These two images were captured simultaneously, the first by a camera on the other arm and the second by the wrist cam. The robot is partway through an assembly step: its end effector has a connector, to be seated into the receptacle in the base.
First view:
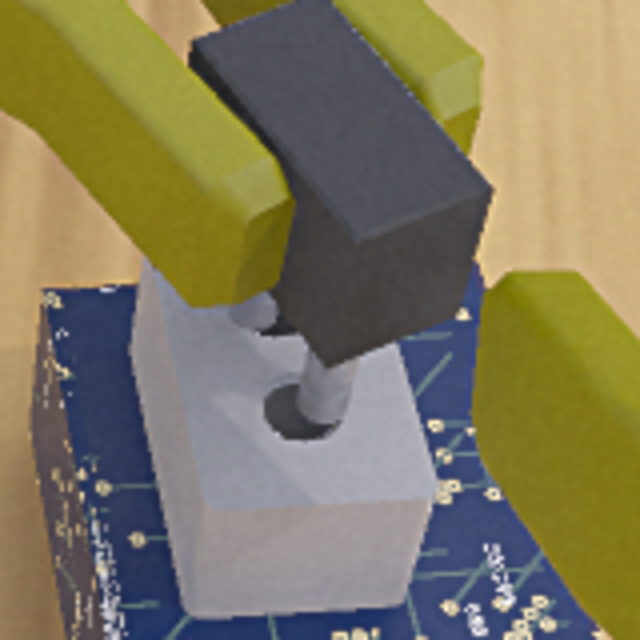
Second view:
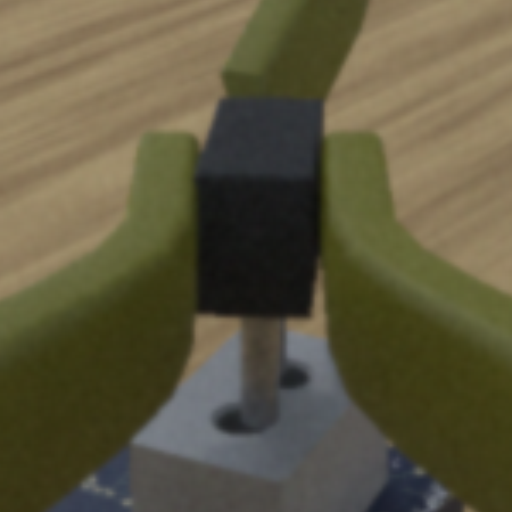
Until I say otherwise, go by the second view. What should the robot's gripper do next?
Turn the connector 21 deg clockwise, as seen from its rear end. Then guide it straight in.

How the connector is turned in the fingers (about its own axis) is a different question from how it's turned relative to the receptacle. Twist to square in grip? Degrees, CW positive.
-5°

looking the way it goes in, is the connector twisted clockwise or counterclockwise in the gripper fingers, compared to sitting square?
clockwise

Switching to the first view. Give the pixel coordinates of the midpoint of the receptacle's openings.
(286, 356)

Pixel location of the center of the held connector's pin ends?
(286, 356)

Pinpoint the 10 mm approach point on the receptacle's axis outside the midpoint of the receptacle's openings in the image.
(307, 256)

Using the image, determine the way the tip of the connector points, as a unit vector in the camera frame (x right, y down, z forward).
[0.05, 0.68, 0.73]

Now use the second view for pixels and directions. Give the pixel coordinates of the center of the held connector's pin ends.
(264, 393)

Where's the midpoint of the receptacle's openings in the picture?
(263, 395)

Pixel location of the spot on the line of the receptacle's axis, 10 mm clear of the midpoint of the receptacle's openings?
(262, 288)

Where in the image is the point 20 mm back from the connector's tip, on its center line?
(262, 173)

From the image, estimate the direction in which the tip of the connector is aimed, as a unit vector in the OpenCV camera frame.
[0.01, 0.95, 0.30]

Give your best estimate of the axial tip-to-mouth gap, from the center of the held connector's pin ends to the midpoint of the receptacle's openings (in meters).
0.0002 m

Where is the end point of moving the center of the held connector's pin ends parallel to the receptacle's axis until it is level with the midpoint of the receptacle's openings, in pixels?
(264, 394)

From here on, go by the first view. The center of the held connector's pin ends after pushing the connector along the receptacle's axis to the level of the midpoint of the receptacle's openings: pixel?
(286, 358)
